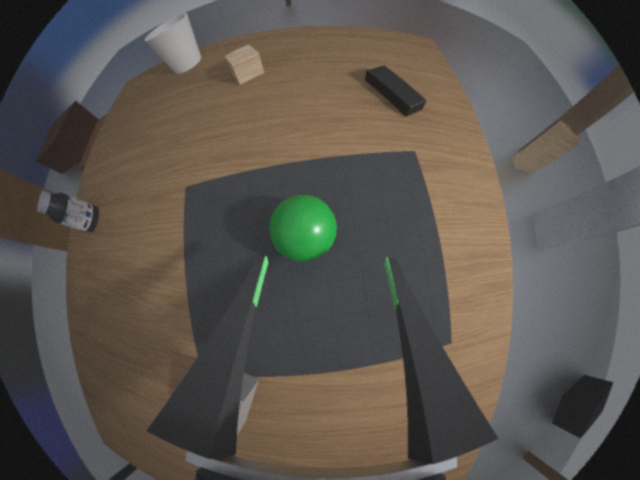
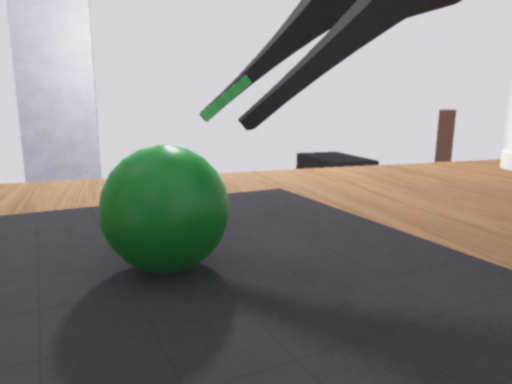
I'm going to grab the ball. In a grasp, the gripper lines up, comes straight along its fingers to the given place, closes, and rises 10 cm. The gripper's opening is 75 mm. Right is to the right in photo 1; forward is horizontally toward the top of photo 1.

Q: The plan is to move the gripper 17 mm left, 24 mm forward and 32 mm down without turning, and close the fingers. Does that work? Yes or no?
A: Yes

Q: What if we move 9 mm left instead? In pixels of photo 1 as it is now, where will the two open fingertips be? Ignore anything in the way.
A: (254, 259) and (372, 261)

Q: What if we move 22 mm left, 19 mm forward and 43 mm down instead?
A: (256, 240) and (344, 242)

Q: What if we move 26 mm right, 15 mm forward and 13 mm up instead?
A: (306, 231) and (429, 233)
